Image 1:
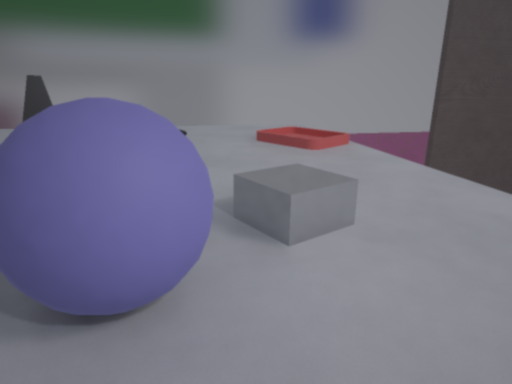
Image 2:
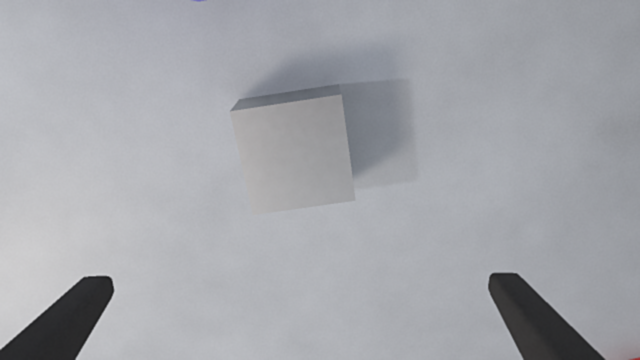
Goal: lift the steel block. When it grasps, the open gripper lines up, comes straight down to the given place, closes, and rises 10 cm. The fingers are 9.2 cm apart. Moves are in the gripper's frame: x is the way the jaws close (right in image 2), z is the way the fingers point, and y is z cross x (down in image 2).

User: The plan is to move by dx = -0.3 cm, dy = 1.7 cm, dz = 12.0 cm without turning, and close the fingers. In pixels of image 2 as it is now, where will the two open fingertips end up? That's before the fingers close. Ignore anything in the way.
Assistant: (210, 176) and (394, 175)

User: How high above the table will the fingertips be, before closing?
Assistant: 0.5 cm

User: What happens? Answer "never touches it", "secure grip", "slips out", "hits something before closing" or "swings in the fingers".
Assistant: secure grip

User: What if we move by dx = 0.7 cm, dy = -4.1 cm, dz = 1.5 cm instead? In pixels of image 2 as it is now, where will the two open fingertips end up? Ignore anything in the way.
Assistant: (140, 105) and (519, 102)

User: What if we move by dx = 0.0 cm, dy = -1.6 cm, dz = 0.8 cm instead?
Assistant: (116, 213) and (485, 210)
